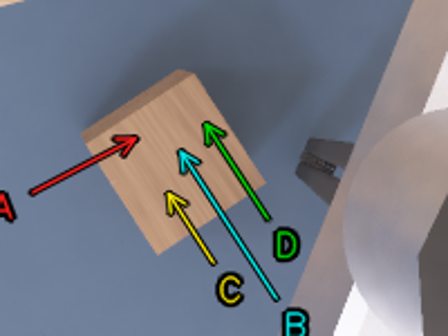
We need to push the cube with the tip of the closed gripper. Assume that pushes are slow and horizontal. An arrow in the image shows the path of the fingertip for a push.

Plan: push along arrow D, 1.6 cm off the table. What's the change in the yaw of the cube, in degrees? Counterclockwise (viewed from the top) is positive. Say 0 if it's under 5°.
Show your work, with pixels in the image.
The push goes from (267, 219) to (206, 124).
In the image, it goes mostly up.
The center of mass is at (168, 157).
The push's line passes right of the center of mass.
Pushing up, right of the center of mass, turns it counterclockwise.
Answer: 41
